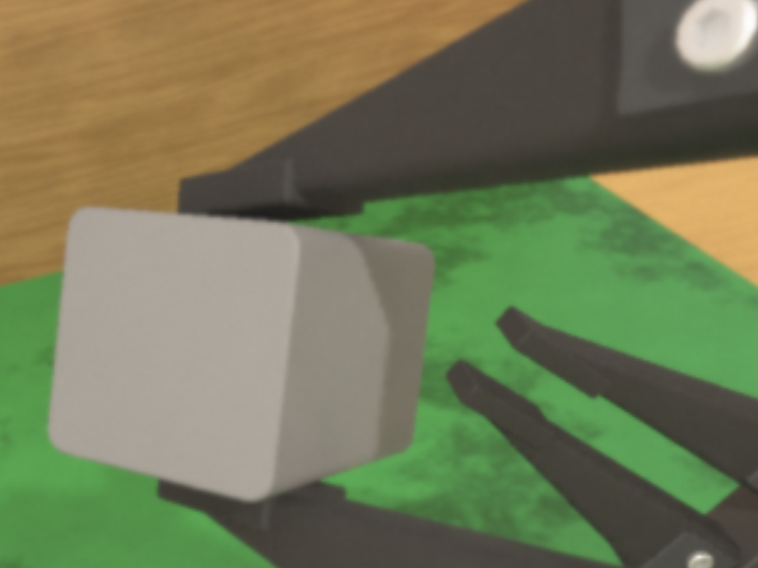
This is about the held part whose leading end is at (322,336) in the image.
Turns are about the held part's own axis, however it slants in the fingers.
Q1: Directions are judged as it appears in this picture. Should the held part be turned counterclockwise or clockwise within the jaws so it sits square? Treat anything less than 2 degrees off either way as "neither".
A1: Counterclockwise
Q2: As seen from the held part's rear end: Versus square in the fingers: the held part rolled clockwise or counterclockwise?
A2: Clockwise
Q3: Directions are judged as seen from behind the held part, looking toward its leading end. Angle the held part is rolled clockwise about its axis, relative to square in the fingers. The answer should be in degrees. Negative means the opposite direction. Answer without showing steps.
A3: 5
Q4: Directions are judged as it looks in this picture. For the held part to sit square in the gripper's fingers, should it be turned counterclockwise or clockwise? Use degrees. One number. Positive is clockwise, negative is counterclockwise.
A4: -5
